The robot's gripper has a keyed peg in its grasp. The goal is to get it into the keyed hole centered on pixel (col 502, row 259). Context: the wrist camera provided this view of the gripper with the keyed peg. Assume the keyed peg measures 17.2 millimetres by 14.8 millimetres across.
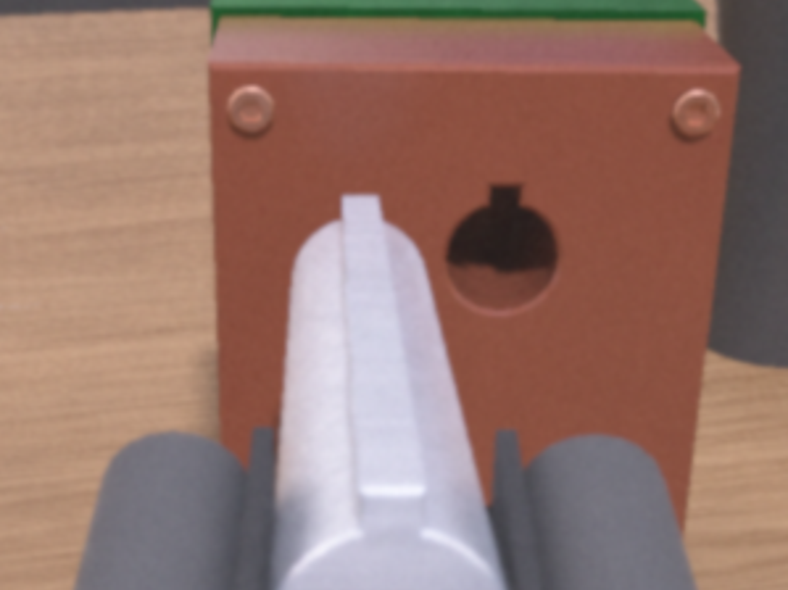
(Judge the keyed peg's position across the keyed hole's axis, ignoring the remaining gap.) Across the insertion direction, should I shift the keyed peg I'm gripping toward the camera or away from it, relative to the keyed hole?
I should shift it away from the camera.
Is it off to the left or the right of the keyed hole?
left
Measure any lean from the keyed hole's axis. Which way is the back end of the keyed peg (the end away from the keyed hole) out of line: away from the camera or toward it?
Toward it
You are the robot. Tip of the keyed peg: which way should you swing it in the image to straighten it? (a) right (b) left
a
